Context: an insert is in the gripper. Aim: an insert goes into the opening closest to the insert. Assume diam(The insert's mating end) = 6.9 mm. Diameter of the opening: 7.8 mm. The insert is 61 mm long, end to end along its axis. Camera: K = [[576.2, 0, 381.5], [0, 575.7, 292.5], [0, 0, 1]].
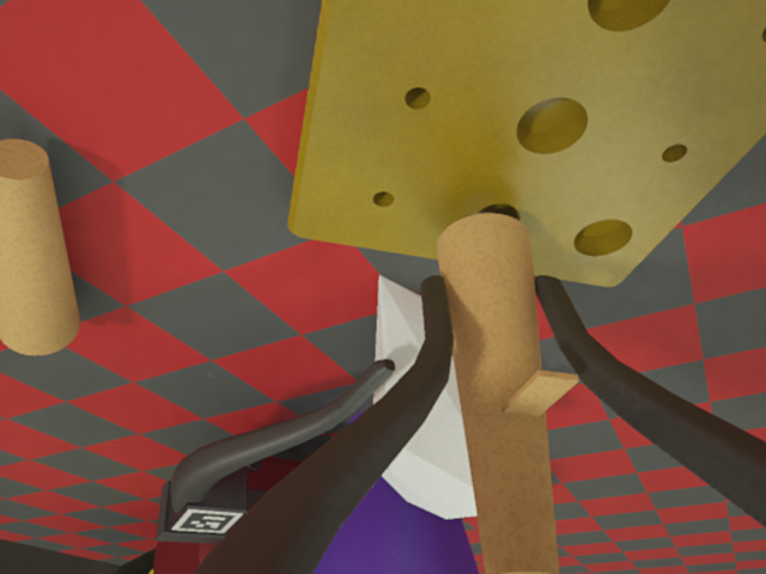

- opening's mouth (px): [497, 219]
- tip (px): [480, 224]
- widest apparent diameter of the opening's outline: 42 px
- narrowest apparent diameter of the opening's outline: 28 px
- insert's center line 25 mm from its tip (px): [494, 337]
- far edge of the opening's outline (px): [498, 233]
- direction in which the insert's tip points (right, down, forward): [0.01, -0.81, 0.58]
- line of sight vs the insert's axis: 48 degrees

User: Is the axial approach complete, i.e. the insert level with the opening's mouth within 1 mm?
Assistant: yes
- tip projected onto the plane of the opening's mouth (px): [480, 223]
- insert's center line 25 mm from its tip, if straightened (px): [494, 337]

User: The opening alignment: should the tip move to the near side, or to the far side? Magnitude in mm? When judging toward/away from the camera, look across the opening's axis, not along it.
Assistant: near side, 0.4 mm

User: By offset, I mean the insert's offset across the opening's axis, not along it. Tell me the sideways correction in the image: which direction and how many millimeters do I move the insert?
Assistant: Right, 3.1 mm

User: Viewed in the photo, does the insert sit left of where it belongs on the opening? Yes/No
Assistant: Yes
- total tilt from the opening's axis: 0 degrees
